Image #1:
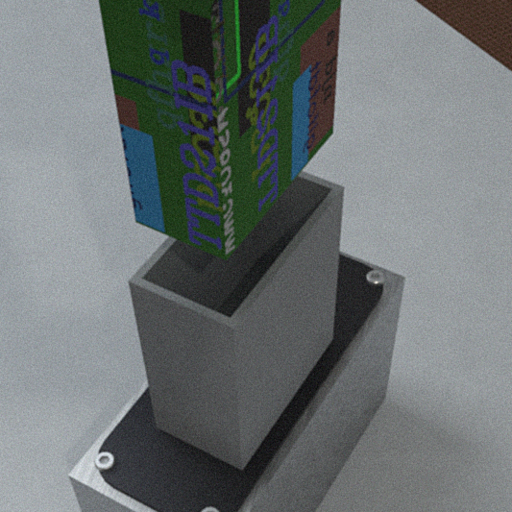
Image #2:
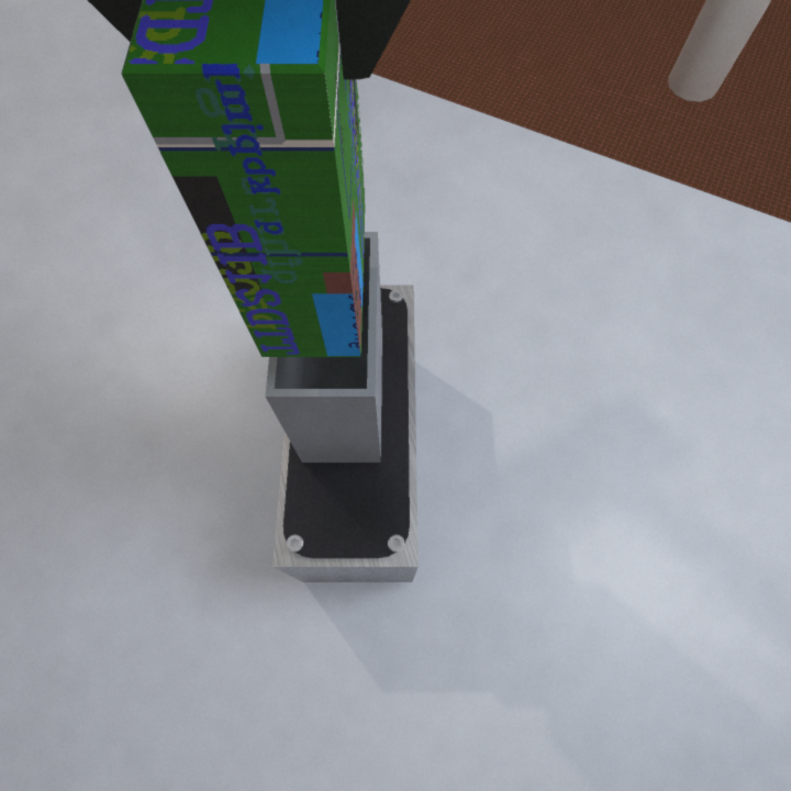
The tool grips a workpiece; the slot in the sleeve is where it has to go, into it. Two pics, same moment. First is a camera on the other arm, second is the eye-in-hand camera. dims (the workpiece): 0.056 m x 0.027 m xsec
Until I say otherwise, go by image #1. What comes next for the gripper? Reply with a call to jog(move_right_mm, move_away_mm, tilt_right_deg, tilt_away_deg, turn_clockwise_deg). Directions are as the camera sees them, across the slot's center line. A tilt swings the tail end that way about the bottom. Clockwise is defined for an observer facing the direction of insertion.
jog(-0.1, -0.1, 0, 0, 0)
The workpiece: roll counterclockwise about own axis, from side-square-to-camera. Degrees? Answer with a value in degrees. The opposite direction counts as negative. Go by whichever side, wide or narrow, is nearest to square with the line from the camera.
-32.9
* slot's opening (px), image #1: (240, 231)
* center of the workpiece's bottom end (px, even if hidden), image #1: (238, 178)
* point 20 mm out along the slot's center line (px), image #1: (238, 177)
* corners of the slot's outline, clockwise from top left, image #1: (249, 157), (332, 188), (230, 317), (141, 278)
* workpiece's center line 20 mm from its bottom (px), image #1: (236, 115)
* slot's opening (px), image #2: (325, 308)
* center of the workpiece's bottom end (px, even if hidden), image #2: (317, 272)
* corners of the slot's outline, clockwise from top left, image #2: (288, 237), (370, 237), (366, 388), (274, 388)
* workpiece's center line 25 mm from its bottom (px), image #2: (304, 213)
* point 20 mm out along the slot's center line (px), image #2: (317, 271)
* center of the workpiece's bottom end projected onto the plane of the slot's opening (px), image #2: (325, 308)
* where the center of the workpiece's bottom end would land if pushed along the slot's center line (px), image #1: (241, 231)
